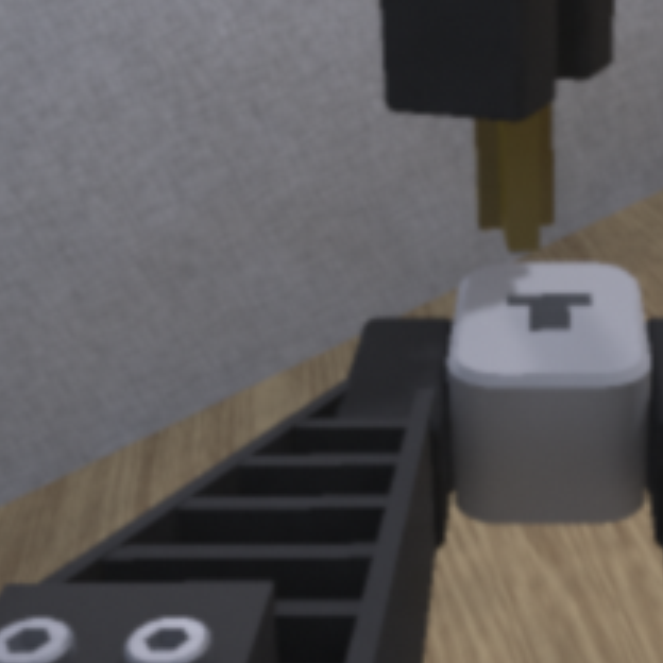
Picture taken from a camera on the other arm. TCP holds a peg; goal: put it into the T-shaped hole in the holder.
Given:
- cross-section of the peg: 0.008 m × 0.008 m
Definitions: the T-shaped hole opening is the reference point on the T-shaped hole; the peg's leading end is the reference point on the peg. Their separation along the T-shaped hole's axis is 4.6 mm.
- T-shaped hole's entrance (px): (549, 311)
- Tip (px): (518, 237)
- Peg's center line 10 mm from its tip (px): (517, 148)
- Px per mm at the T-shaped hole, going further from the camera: 4.2
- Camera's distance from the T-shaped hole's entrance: 13.3 cm
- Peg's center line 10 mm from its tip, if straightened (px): (517, 145)
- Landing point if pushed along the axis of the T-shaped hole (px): (519, 277)
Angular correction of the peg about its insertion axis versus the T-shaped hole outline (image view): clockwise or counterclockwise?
clockwise
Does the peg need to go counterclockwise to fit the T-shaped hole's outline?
No
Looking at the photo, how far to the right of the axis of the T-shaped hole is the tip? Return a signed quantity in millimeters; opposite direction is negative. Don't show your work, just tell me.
-3
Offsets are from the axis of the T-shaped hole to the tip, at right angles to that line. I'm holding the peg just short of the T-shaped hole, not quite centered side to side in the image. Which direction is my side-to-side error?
Leftward.
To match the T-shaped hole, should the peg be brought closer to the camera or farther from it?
Closer
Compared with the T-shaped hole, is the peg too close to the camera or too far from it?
Too far
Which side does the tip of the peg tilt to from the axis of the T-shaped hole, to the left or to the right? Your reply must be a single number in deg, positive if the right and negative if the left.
0
